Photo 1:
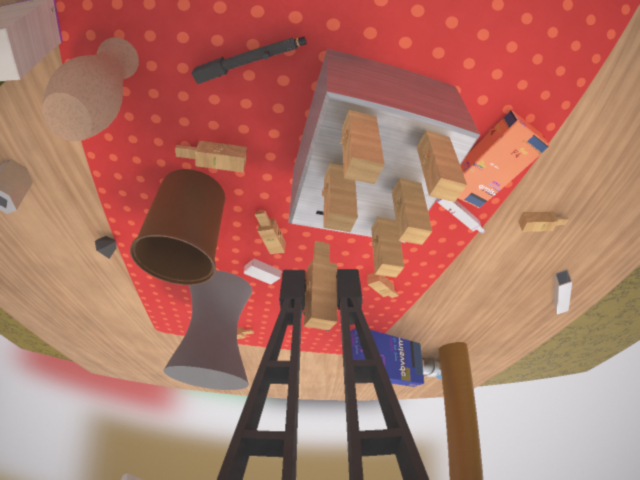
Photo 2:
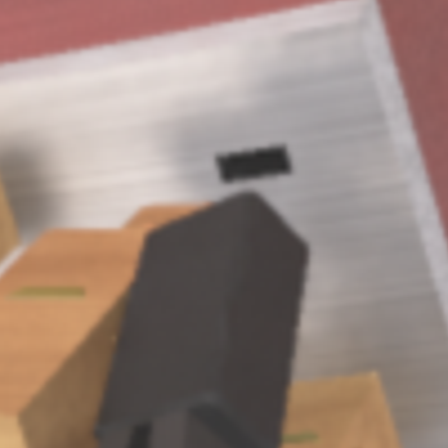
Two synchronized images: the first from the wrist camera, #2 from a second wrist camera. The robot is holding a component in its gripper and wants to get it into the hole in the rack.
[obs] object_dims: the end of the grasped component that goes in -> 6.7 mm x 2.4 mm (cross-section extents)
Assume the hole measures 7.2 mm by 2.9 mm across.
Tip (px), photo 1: (321, 243)
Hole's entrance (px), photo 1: (323, 213)
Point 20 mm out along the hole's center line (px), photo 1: (322, 246)
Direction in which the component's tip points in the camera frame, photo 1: [0.02, -0.80, 0.60]
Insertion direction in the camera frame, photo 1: [0.02, -0.80, 0.60]
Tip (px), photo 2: (183, 216)
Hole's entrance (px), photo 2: (253, 164)
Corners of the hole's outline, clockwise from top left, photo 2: (213, 155), (285, 144), (294, 173), (222, 184)
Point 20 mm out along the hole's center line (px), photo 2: (176, 259)
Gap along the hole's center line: 16.5 mm
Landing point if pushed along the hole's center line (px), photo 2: (246, 141)
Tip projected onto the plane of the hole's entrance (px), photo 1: (322, 216)
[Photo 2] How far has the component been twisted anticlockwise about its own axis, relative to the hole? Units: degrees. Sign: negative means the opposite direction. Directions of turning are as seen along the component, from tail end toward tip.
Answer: -6
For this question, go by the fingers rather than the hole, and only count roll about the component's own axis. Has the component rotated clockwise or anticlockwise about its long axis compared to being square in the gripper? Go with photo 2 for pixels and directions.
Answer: Clockwise
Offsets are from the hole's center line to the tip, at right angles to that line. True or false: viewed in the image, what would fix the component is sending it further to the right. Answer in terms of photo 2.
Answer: True
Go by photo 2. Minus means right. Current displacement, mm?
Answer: 0.6 mm
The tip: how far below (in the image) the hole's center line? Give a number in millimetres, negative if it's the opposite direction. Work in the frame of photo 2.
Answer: -2.2
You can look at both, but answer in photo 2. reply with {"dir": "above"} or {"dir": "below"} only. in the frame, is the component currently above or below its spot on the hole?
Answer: {"dir": "above"}
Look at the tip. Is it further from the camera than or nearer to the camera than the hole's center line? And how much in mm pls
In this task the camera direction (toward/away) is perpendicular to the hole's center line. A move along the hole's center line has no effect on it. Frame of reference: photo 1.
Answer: Further, 2.2 mm
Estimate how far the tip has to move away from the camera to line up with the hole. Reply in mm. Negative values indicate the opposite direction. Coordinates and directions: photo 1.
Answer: -2.2
